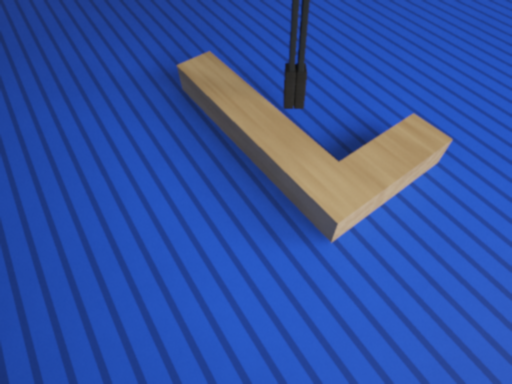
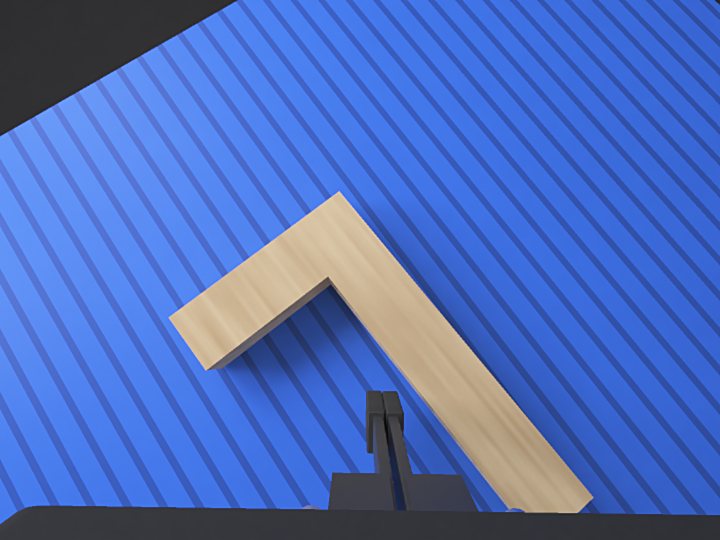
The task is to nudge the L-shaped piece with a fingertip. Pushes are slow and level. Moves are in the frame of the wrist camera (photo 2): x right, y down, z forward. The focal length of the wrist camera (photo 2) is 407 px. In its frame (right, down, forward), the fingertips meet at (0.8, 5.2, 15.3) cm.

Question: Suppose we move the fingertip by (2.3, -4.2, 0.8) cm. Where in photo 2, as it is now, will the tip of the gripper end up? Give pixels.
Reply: (438, 296)

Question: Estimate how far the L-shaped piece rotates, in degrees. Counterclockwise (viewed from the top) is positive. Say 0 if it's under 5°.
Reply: 29

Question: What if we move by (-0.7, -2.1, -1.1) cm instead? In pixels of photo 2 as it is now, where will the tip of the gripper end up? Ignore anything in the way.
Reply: (363, 359)
